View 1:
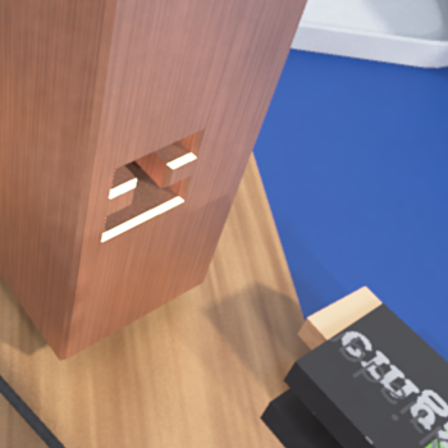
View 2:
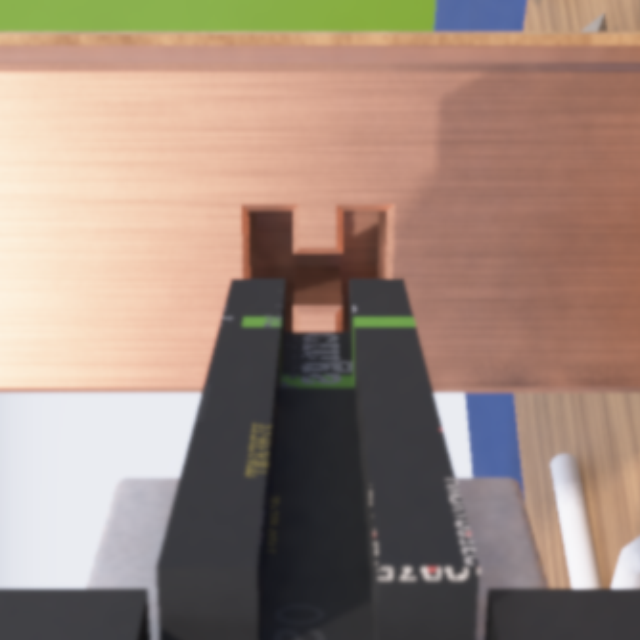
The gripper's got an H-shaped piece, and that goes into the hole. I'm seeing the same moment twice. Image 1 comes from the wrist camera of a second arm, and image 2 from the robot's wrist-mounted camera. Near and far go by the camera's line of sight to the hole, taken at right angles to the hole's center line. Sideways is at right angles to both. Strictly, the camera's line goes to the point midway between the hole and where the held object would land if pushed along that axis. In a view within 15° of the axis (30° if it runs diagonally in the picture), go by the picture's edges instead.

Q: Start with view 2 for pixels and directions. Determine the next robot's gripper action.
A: It's lined up and straight, so push it straight in.
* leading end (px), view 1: (319, 361)
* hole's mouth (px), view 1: (152, 186)
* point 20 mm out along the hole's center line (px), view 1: (217, 255)
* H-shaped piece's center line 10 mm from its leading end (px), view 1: (366, 411)
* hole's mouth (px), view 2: (317, 281)
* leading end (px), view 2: (317, 362)
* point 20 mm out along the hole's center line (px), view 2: (317, 313)
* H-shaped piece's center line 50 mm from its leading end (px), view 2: (317, 514)
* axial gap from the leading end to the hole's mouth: 45.5 mm
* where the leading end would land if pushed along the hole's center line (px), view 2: (317, 281)
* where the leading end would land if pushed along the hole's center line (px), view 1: (152, 186)
